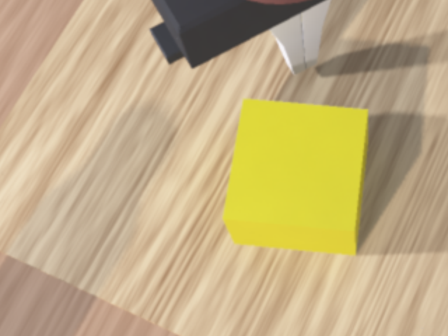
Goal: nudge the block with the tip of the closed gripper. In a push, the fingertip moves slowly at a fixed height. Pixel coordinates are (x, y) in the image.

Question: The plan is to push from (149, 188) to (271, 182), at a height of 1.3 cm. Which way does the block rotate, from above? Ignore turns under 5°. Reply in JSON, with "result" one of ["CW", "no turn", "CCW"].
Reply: {"result": "no turn"}
